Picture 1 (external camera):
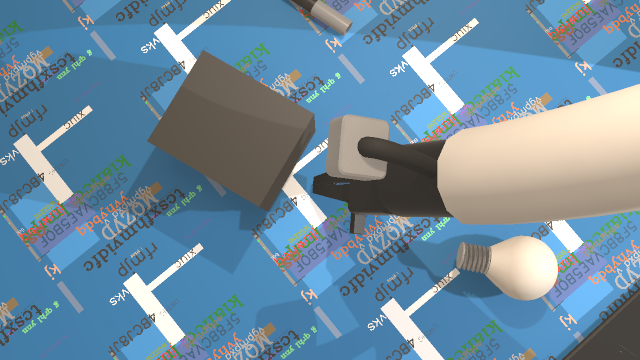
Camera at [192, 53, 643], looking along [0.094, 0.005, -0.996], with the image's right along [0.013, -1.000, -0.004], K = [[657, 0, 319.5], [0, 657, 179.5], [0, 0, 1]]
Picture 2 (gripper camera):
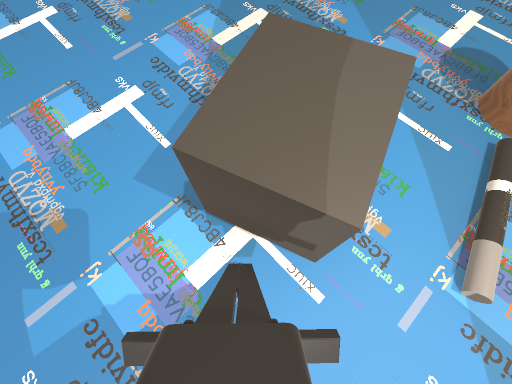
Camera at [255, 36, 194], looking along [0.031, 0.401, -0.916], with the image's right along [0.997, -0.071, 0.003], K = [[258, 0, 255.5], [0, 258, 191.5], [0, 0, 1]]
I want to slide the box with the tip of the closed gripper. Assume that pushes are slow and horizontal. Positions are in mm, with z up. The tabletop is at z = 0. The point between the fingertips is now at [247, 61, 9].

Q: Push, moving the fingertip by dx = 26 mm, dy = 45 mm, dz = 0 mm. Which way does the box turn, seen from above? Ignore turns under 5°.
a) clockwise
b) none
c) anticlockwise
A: b

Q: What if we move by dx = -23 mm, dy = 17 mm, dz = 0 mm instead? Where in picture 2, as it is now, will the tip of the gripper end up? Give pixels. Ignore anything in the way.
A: [206, 245]

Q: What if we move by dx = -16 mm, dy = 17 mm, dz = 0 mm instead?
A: [216, 243]
